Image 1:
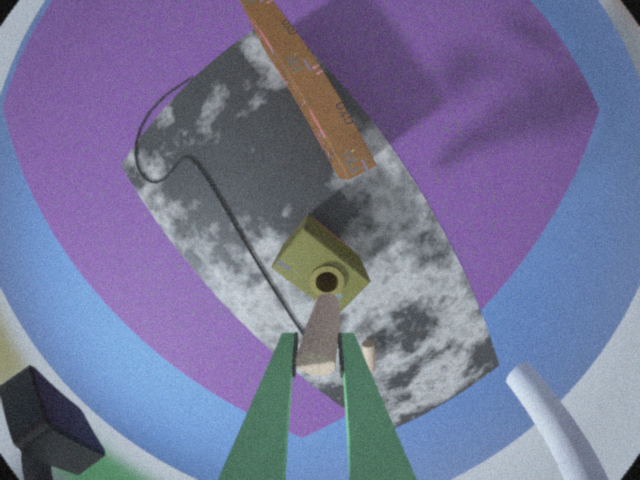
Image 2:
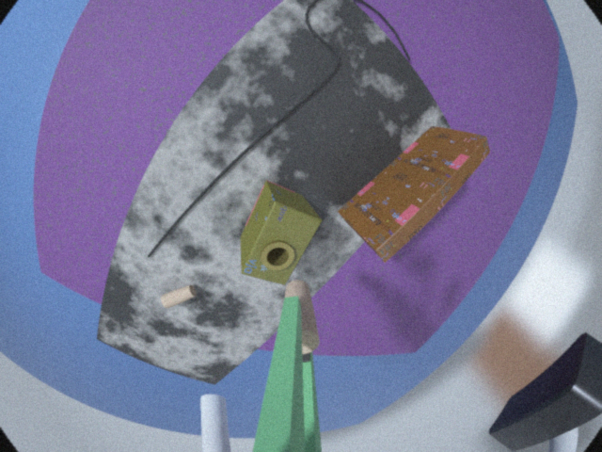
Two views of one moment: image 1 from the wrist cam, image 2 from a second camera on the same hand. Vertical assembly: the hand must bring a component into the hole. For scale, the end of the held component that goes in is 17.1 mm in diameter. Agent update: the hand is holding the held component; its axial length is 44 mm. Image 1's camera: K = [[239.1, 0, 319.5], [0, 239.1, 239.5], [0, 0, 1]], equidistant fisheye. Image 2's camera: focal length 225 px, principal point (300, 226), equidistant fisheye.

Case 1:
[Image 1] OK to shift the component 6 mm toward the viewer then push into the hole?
Not yet. That move goes the wrong way. Swing the component's rear end 9 degrees to the right and 9 degrees toward the viewer, pivoting on its tip. Move the component 6 mm away from the viewer. Then slide it straight in.
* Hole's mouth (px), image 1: (326, 282)
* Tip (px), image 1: (328, 303)
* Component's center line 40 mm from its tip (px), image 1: (316, 357)
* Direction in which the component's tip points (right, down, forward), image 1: [0.16, -0.42, 0.89]
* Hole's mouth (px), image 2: (277, 257)
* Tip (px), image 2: (297, 289)
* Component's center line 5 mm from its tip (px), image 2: (297, 294)
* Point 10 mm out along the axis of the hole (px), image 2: (280, 264)
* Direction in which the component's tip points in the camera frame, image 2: [-0.04, -0.34, 0.94]
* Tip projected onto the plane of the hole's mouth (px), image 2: (285, 254)
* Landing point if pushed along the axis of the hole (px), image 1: (326, 274)

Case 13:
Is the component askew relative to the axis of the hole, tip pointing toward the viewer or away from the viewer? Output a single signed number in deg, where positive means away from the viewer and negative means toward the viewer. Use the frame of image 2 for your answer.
9

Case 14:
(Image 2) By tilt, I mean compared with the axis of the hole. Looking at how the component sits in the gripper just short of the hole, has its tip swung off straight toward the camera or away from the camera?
Its tip has swung 9° away from the camera.

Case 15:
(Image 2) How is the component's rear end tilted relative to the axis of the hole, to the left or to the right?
Left

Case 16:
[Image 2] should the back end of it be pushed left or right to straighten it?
right

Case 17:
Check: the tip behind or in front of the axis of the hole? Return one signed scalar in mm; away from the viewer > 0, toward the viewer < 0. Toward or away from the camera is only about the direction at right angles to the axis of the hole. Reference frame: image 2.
0
